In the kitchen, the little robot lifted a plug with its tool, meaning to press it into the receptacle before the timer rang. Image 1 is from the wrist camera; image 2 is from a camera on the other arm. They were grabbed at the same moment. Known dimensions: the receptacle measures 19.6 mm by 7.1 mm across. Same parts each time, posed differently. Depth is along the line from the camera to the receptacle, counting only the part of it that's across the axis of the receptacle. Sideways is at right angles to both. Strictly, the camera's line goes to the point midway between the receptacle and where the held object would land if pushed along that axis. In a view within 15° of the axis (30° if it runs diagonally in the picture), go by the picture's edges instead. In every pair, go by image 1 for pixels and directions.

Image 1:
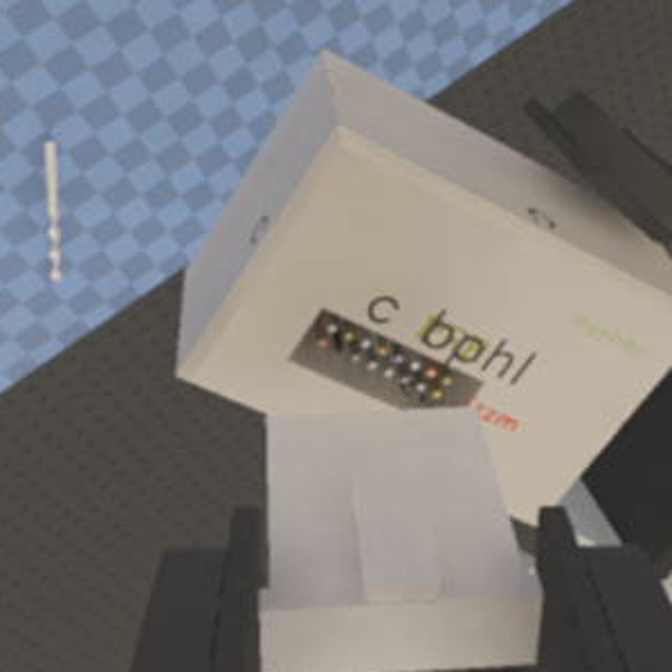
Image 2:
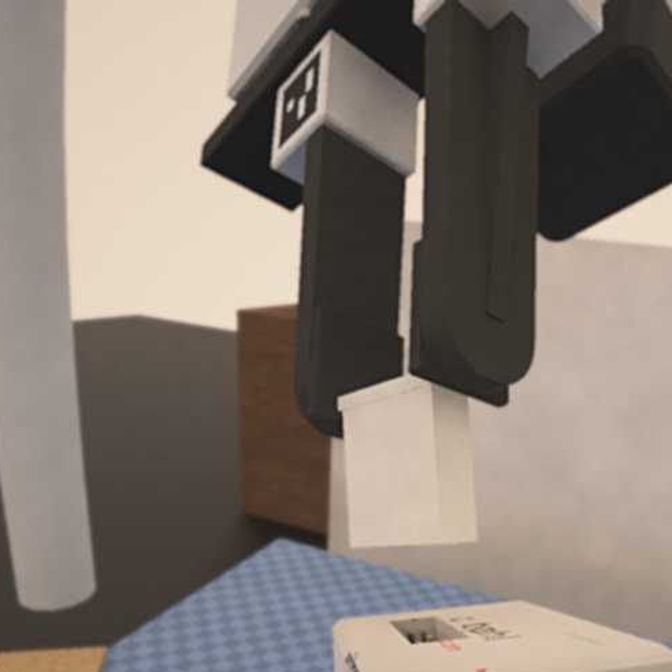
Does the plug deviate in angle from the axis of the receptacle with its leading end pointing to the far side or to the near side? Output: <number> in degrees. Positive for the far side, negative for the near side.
1
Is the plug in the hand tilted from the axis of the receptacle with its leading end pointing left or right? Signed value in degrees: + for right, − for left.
0
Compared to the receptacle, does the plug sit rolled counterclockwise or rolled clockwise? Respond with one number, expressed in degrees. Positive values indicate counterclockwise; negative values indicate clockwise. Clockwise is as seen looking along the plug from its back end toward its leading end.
31
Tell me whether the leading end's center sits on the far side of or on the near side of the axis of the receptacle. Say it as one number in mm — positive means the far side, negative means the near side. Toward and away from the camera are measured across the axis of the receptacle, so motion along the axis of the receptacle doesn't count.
-1
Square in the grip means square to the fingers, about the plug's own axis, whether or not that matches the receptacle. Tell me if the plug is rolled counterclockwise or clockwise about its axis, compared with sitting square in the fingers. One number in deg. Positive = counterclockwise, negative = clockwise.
0
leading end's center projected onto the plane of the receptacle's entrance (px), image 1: (359, 365)
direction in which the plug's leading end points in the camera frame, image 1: [-0.08, -0.40, 0.91]

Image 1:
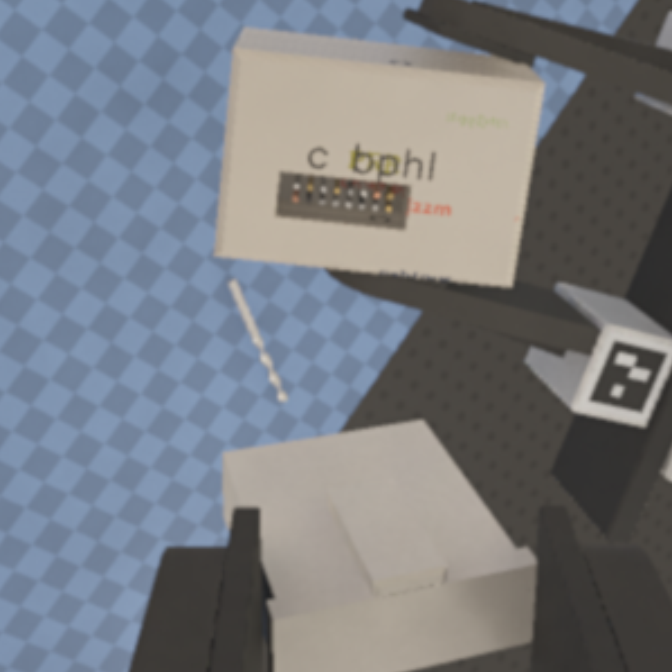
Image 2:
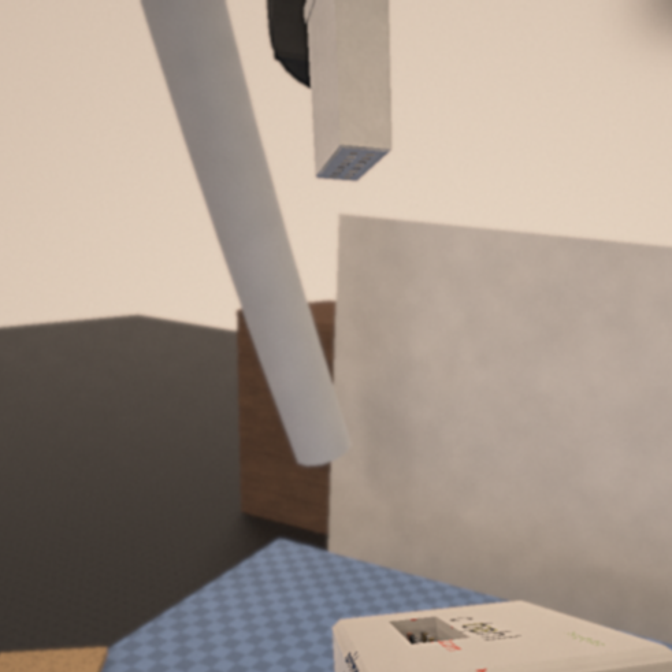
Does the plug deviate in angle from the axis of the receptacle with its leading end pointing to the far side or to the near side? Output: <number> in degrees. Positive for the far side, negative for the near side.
-2
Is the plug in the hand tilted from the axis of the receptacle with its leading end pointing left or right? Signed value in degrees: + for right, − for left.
-17
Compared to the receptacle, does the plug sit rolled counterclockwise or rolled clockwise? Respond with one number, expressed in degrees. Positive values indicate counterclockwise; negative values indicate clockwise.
6
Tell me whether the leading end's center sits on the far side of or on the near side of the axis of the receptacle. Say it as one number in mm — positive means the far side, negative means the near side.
5
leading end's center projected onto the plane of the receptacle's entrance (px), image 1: (327, 235)
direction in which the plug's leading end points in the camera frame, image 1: [-0.30, -0.26, 0.92]

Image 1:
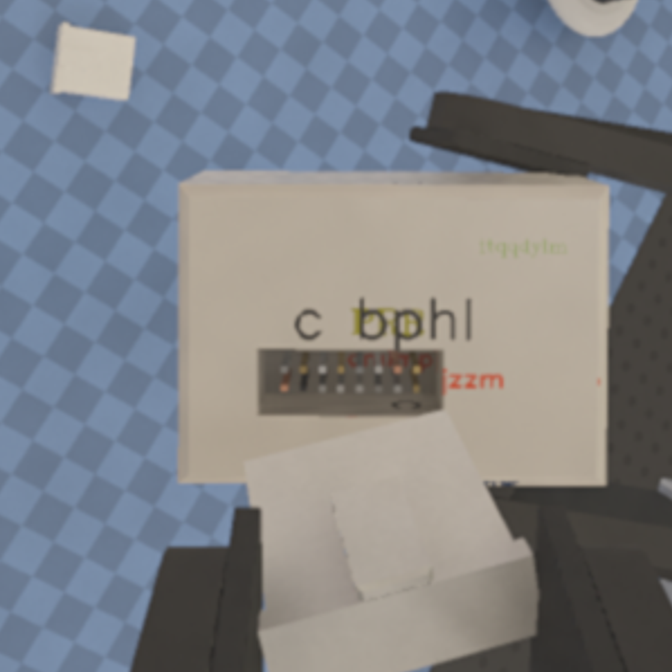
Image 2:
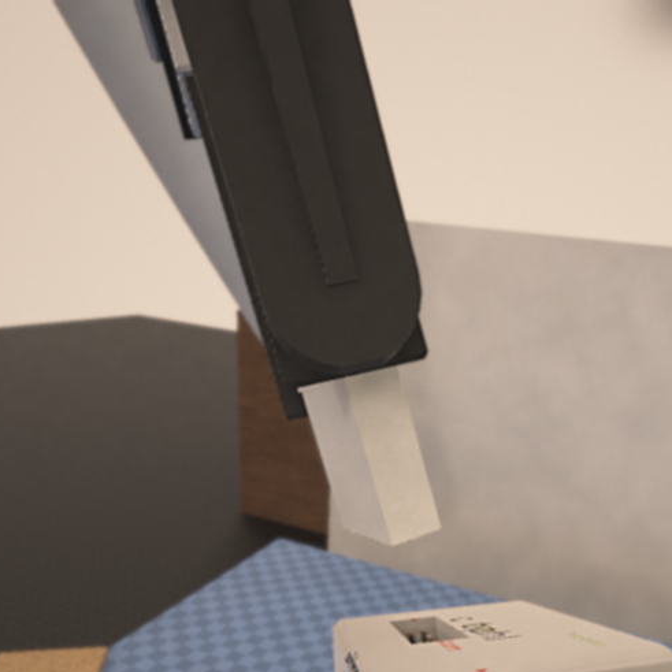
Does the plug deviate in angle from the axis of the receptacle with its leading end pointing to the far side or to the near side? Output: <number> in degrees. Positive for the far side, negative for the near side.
-14
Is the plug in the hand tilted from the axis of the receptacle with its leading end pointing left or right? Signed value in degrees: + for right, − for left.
-10
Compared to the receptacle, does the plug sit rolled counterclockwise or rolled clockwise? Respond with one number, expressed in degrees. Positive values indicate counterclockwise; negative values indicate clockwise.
12
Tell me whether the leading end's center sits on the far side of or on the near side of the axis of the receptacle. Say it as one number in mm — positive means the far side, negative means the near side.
4
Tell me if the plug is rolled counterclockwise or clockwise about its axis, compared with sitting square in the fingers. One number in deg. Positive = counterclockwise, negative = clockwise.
11
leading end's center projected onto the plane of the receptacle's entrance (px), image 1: (351, 420)
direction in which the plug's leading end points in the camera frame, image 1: [-0.18, -0.26, 0.95]

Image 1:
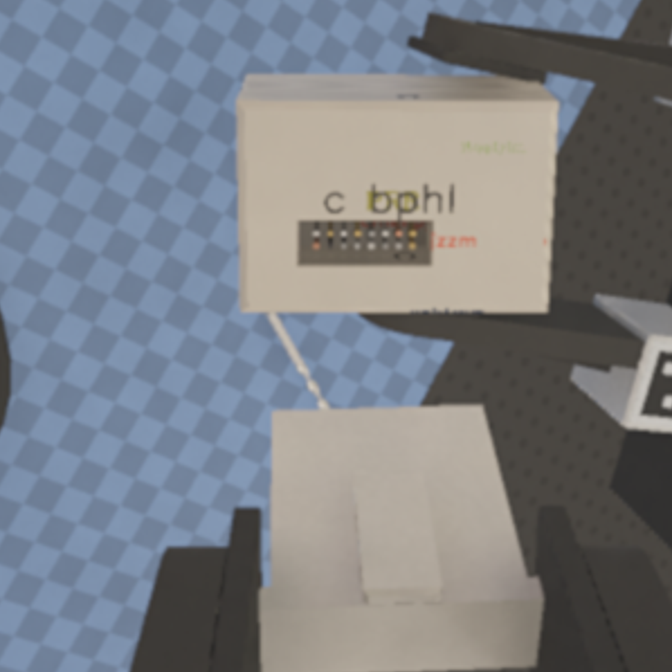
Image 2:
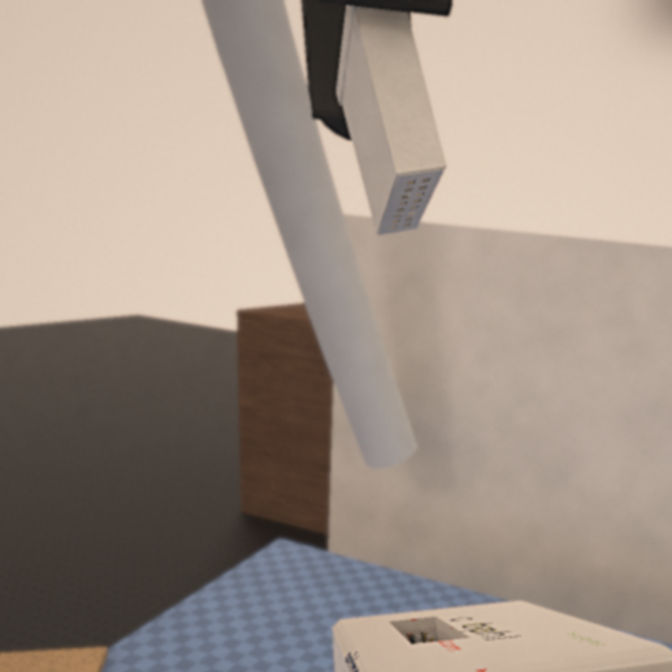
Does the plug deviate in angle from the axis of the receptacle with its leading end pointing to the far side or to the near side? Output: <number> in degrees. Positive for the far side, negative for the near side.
-12
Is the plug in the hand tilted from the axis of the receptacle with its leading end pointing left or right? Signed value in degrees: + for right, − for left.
-2
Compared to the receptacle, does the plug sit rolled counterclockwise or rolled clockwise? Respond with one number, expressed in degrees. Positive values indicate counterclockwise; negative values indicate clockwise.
0
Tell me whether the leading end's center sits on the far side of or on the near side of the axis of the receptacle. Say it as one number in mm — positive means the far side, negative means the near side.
-2
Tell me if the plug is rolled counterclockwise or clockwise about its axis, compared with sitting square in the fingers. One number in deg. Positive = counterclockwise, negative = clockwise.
0
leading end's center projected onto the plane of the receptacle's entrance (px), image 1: (359, 230)
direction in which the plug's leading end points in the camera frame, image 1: [-0.06, -0.42, 0.91]

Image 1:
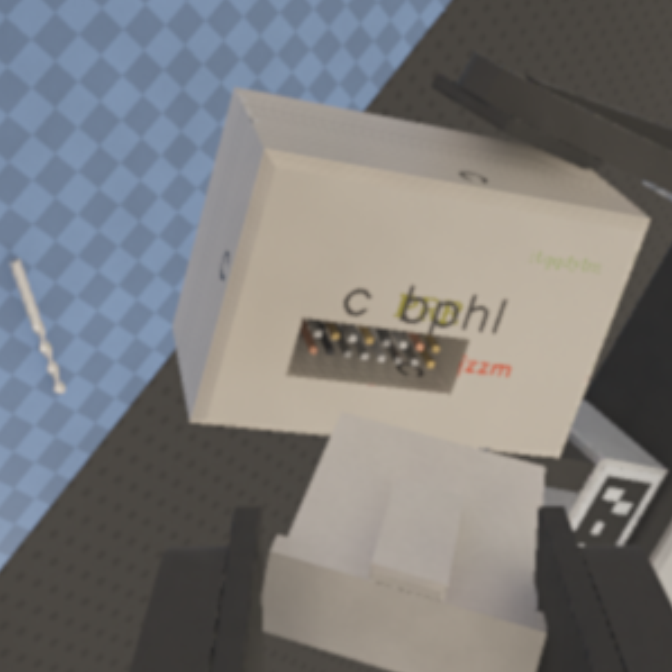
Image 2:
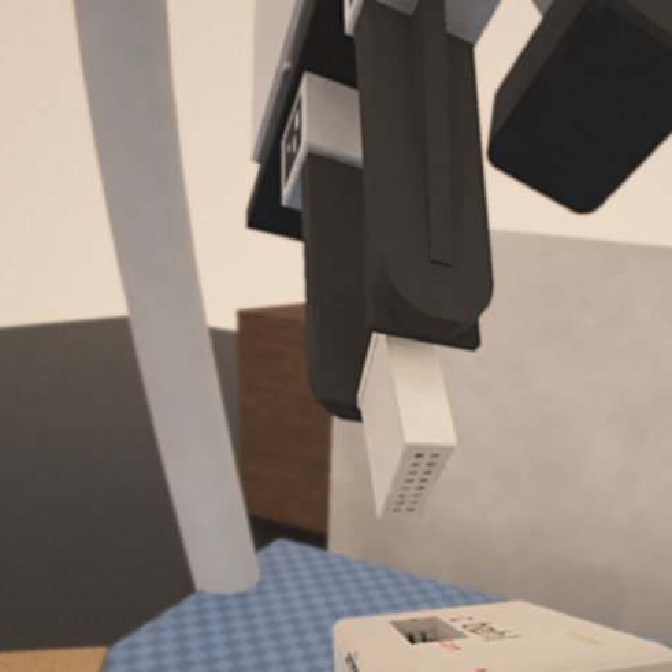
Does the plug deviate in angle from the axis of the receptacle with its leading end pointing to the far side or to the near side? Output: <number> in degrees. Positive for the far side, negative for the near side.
17
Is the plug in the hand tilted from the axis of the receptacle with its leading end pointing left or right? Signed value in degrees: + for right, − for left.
21
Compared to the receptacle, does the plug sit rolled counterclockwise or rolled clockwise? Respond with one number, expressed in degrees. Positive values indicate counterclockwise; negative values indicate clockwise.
6
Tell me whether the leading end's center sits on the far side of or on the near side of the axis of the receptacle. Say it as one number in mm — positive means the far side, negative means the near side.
0
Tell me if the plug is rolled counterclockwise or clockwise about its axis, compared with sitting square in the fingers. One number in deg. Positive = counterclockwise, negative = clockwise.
-10
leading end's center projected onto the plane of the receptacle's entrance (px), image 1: (379, 357)
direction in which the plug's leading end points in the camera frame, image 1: [0.20, -0.24, 0.95]
